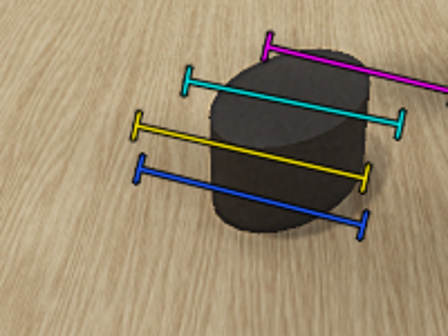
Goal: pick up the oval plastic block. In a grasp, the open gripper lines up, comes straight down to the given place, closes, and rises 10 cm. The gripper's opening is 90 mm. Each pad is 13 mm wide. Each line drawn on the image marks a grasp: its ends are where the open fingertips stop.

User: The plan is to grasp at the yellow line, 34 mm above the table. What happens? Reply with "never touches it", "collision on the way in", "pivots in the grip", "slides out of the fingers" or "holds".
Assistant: slides out of the fingers
